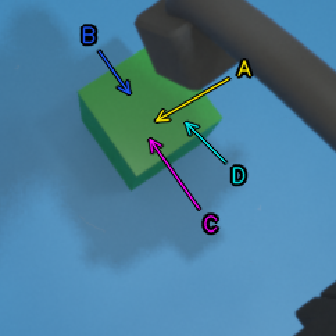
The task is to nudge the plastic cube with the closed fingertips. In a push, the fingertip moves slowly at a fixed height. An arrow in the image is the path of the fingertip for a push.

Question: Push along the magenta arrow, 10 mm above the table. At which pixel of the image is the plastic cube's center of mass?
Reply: (145, 119)

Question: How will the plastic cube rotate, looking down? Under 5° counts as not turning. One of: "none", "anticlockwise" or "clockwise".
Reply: none
